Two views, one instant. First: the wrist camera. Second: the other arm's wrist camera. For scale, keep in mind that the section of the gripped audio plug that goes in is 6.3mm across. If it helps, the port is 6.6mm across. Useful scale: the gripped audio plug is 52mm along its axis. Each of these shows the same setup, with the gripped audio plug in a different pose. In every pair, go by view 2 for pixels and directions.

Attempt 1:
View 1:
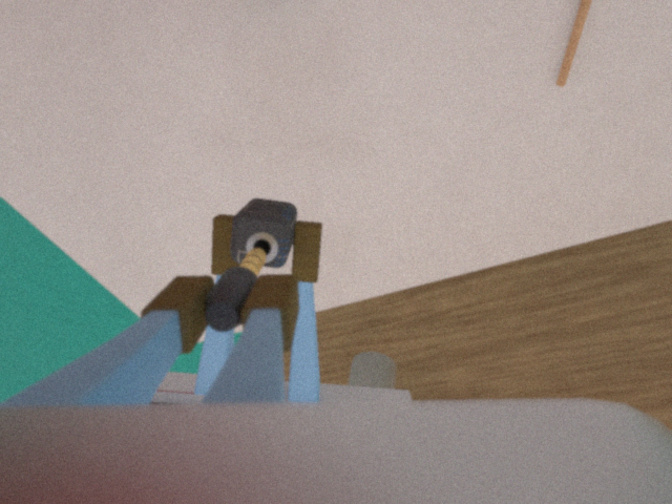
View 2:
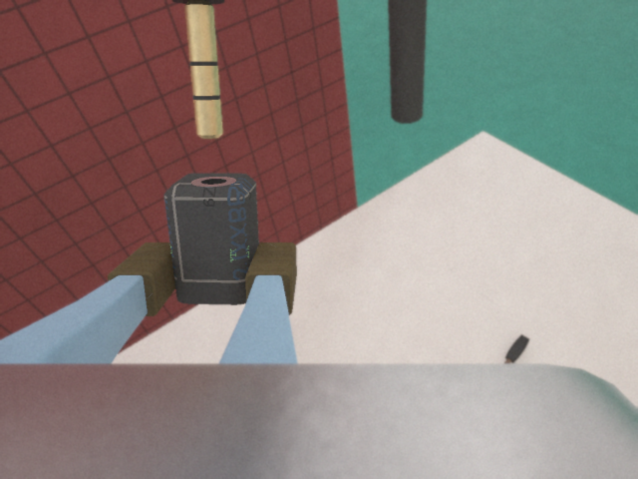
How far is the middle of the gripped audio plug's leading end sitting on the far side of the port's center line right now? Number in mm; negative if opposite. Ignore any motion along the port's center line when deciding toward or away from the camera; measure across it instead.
0

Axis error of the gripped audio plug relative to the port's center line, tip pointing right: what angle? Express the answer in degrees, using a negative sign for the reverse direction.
0

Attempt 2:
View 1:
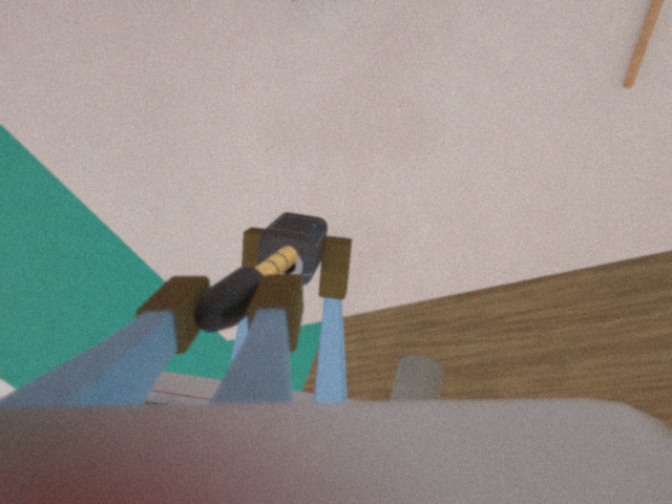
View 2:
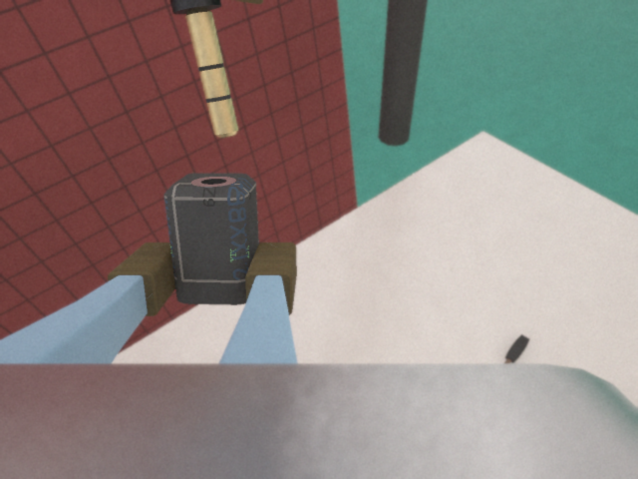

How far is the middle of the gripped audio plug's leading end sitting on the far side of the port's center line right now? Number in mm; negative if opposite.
7

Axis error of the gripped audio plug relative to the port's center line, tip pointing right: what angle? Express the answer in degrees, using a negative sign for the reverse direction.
9

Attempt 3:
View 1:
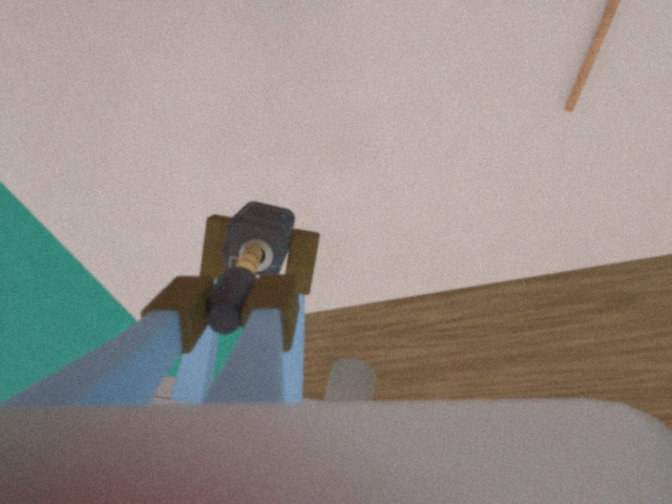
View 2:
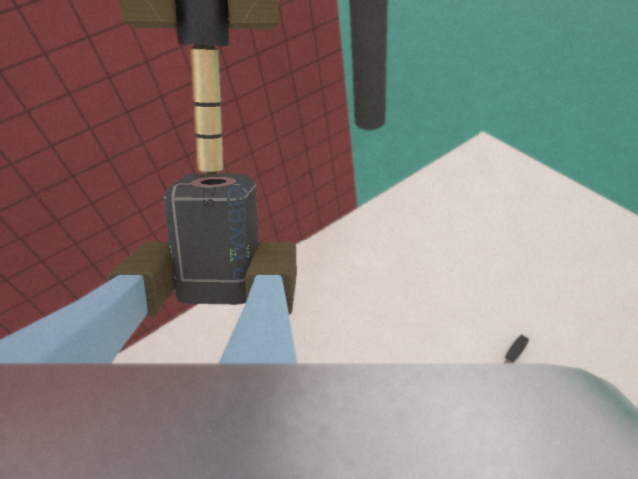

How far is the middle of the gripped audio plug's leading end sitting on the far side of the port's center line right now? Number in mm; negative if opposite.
2

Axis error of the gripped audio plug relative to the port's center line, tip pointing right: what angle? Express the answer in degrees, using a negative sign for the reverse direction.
-2
